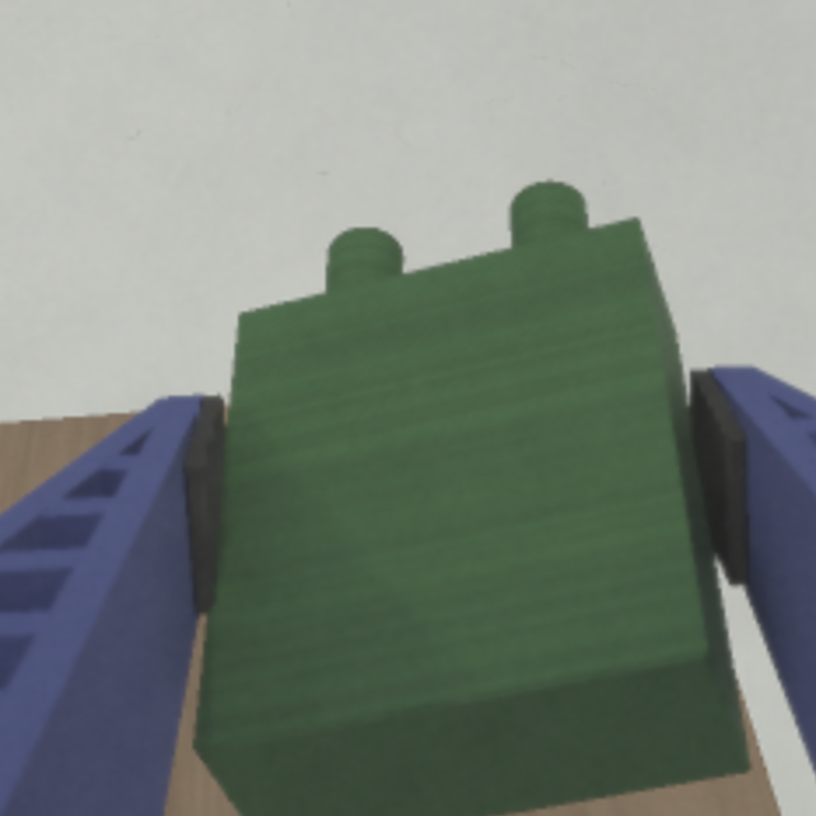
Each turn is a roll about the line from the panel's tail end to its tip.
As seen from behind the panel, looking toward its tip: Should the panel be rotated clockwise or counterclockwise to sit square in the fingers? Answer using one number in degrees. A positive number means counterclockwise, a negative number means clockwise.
-16
